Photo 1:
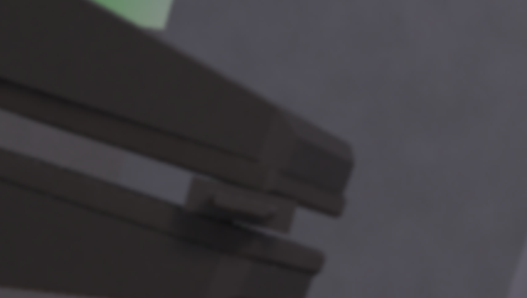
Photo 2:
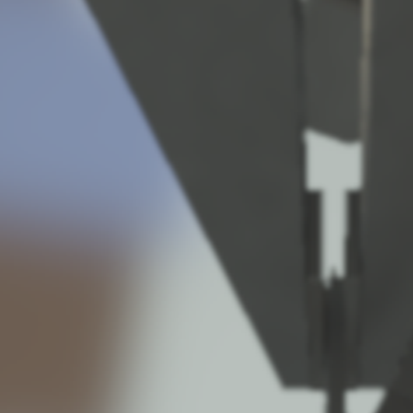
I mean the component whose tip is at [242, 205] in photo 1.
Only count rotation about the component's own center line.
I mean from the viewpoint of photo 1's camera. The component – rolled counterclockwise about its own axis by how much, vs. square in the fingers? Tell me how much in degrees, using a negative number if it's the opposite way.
4.3
